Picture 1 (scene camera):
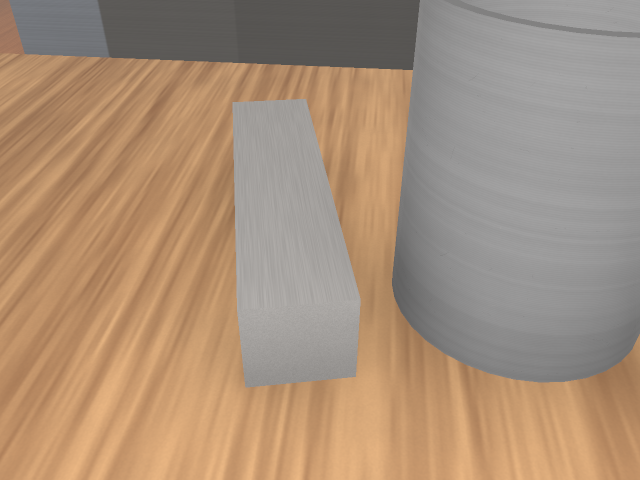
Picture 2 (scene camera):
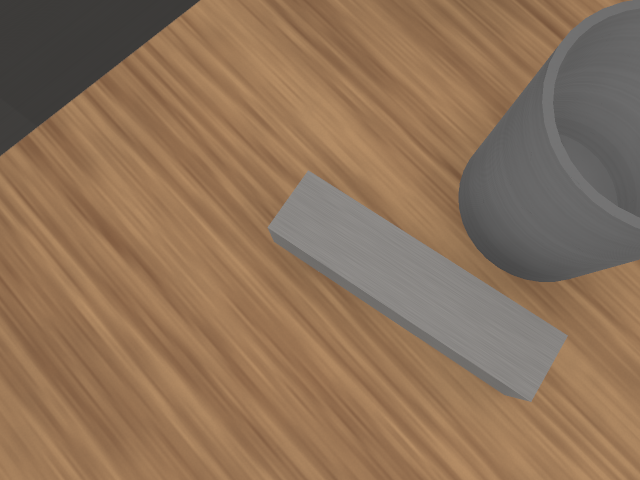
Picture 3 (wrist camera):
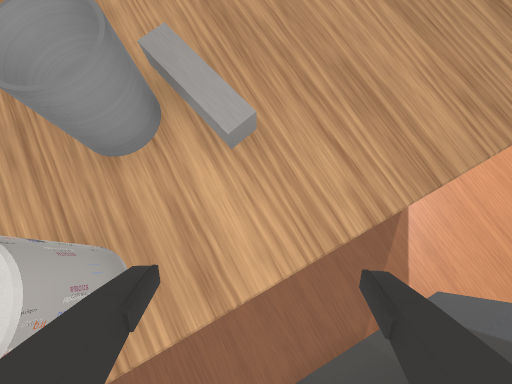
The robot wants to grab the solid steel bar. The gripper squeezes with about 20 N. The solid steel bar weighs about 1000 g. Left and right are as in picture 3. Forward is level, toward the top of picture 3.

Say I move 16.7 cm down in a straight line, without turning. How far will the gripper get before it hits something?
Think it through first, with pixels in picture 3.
Path of the gripper's tip: (259, 275) to (259, 267)
Height above the table: 15.0 cm to -1.8 cm
After 14.8 cm, a finger hits the table at (221, 270).
Answer: About 14.8 cm
